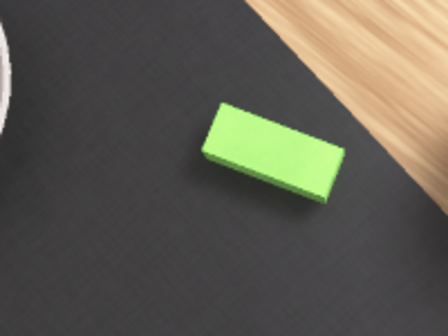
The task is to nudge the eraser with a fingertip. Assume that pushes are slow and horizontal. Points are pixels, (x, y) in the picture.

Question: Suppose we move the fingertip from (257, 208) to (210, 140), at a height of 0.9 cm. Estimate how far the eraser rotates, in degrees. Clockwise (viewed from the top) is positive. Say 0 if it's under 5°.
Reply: 14
